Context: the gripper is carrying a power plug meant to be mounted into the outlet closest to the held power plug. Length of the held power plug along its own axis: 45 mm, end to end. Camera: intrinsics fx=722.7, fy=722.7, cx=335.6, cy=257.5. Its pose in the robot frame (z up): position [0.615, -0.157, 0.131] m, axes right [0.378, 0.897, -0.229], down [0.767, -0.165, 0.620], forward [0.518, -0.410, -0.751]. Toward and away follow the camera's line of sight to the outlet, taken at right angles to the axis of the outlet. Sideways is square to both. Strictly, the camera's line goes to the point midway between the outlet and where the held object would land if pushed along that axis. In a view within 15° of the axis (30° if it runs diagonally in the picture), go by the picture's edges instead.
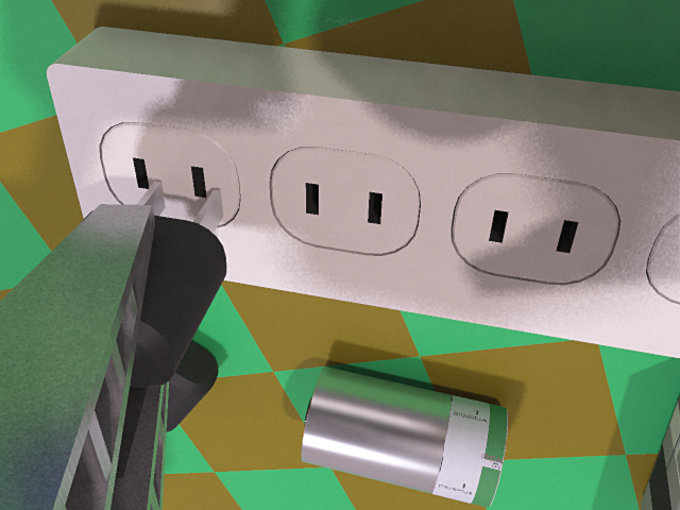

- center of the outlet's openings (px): [169, 177]
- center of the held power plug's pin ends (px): [189, 197]
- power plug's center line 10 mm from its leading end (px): [170, 226]
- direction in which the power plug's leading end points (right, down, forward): [0.22, -0.62, 0.75]
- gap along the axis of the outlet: 2.0 mm
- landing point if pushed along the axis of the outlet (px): [193, 192]
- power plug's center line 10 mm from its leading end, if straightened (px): [170, 226]
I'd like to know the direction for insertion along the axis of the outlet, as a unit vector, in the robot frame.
[0.00, 0.00, -1.00]
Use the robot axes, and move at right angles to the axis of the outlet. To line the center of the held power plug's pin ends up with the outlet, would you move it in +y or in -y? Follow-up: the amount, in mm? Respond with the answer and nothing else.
3.3 mm -y
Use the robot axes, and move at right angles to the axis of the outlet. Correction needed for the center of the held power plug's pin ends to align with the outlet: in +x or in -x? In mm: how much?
4.5 mm -x
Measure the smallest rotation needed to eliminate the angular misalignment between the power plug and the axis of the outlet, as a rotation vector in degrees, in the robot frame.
[0, 0, 0]
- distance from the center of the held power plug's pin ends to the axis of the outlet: 5.6 mm
